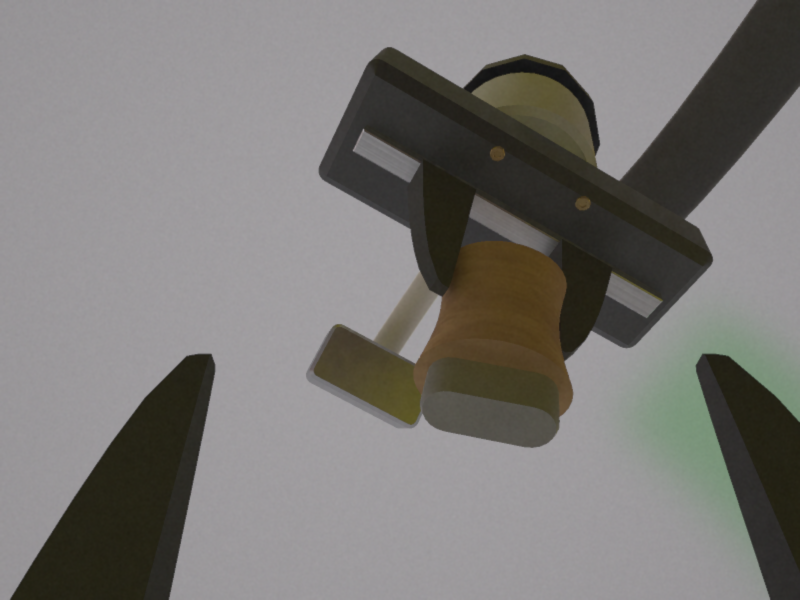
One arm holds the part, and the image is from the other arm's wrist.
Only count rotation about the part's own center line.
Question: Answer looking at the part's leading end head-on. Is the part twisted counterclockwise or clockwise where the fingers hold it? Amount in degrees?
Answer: Counterclockwise, 22 degrees

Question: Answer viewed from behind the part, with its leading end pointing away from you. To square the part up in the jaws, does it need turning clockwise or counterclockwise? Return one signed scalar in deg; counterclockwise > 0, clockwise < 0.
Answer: 22

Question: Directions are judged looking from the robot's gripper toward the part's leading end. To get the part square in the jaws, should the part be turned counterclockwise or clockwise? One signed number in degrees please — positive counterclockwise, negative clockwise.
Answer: 22
